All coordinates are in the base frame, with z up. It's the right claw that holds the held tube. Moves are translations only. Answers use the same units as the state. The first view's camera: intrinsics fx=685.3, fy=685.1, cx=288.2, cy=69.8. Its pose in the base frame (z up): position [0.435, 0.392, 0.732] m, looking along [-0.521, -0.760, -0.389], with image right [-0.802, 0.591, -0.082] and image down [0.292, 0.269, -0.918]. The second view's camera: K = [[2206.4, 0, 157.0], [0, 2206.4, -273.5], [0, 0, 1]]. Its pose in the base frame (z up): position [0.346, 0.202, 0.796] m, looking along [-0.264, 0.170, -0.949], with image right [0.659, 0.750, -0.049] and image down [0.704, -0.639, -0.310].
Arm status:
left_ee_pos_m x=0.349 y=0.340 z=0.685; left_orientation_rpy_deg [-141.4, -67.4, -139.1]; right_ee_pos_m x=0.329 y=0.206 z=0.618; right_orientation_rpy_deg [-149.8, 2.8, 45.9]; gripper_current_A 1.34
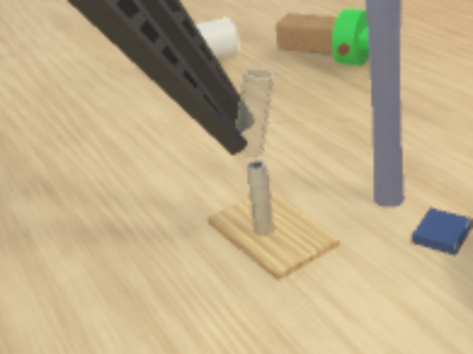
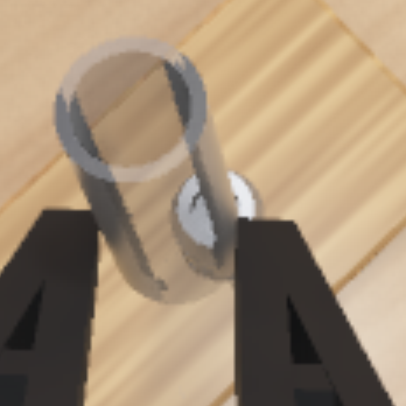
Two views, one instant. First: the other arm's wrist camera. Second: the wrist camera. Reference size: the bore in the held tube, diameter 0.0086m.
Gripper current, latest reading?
1.34 A
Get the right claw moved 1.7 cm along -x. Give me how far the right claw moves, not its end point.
x=-0.017 y=0.000 z=0.000
